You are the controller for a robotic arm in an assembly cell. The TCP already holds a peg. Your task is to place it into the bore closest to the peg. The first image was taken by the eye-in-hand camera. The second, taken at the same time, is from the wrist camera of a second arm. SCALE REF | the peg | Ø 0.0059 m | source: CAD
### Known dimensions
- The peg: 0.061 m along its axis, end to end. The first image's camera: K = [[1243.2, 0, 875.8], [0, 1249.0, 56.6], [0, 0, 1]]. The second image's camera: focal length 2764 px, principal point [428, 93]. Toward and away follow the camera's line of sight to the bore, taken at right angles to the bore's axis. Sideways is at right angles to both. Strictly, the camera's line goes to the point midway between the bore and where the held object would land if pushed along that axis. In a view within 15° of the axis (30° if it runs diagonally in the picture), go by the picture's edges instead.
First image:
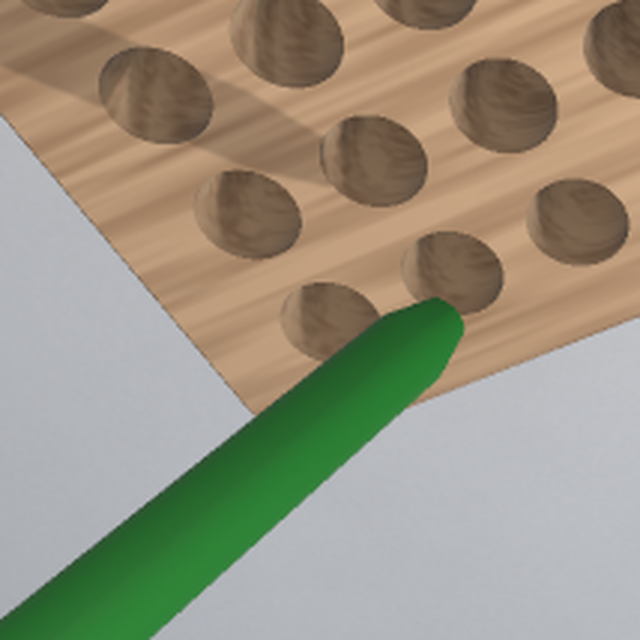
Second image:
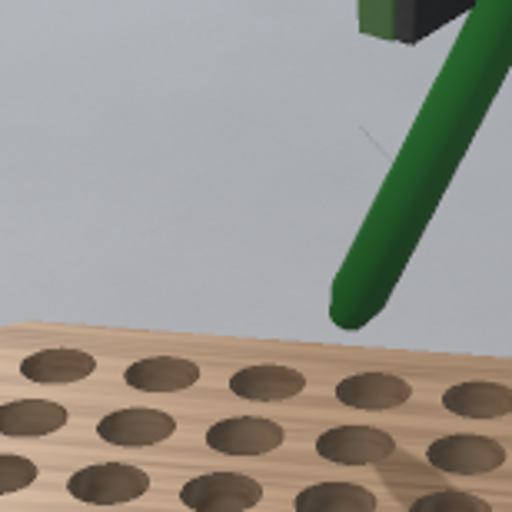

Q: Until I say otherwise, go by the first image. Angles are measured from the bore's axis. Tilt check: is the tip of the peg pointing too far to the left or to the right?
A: right

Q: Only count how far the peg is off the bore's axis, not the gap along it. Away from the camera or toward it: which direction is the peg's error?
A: Toward the camera.

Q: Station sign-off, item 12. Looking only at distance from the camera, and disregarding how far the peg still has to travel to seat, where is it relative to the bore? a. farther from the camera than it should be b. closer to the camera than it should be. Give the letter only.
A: b

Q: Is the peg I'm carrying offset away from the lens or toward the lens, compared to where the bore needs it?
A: It's offset toward the lens.

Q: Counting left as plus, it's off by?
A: -0.8 mm

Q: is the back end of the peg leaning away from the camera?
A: yes

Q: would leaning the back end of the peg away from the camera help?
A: no

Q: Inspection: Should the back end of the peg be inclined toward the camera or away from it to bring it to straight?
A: The back end should be inclined 12.7° toward the camera.
